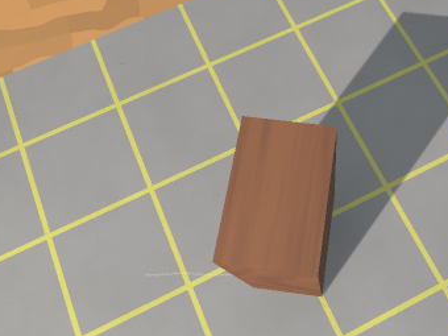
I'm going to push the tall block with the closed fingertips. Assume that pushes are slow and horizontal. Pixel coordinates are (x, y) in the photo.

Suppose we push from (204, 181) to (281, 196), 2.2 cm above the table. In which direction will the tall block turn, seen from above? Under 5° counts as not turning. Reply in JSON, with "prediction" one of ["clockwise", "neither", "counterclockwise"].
{"prediction": "clockwise"}
